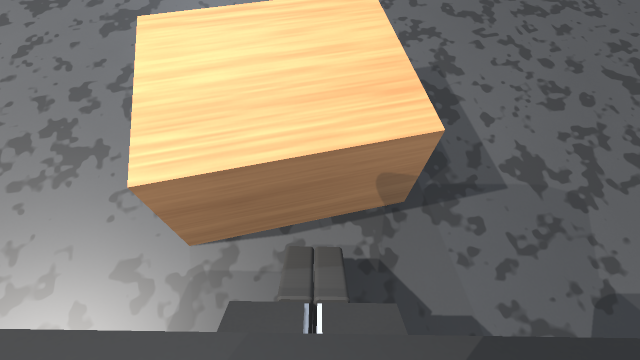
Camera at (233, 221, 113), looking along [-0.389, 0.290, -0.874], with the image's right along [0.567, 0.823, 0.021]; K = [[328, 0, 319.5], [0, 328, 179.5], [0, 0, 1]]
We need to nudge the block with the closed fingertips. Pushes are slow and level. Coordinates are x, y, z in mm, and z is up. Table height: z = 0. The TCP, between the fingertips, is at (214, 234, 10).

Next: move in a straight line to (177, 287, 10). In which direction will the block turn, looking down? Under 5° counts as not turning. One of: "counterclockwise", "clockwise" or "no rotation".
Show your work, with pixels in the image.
The push goes from (313, 275) to (370, 121).
In the image, it goes mostly up.
The center of mass is at (281, 116). Projected to the push's height, it's at (284, 136).
The push's line passes right of the center of mass.
Pushing up, right of the center of mass, turns it counterclockwise.
Answer: counterclockwise
